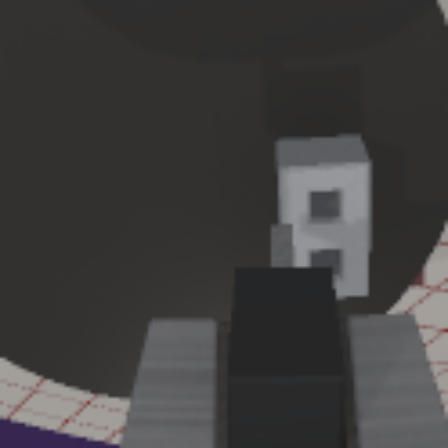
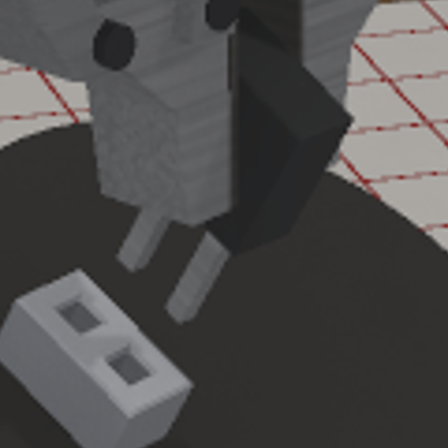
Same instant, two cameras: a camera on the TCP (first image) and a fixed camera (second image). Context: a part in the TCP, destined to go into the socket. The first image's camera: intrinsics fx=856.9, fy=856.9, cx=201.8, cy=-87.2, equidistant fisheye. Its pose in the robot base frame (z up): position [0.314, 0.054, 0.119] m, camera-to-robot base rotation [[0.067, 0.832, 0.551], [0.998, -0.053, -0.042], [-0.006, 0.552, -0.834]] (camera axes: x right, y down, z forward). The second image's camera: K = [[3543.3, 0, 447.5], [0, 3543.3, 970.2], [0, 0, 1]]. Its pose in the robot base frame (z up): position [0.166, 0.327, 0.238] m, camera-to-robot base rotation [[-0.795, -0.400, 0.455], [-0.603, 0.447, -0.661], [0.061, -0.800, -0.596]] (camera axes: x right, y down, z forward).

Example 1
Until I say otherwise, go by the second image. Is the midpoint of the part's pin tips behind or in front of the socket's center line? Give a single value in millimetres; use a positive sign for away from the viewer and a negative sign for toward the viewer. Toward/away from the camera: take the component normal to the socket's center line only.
5.2
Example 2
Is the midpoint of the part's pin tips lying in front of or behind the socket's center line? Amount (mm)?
behind, 5.2 mm
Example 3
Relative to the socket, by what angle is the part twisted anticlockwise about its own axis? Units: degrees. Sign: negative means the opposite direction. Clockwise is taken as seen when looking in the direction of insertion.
-2
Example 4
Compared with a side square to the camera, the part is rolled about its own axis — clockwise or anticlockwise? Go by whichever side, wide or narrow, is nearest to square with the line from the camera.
clockwise
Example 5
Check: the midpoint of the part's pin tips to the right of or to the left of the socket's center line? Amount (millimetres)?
right, 2.1 mm
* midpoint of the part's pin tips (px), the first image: (281,264)
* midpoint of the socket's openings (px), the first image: (326,236)
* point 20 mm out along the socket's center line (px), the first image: (345,329)
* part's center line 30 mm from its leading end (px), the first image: (284,439)
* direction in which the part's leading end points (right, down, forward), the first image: [0.07, -0.12, 0.99]
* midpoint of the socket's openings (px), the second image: (106,340)
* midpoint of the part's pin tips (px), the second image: (155,287)
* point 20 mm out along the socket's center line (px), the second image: (171,213)
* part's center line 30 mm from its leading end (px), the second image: (264,86)
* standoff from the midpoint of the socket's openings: 5.5 mm
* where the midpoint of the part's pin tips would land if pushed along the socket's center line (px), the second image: (137,321)
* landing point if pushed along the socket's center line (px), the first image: (279,241)
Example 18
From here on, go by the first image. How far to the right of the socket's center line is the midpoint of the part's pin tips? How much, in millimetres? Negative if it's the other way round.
-5.6
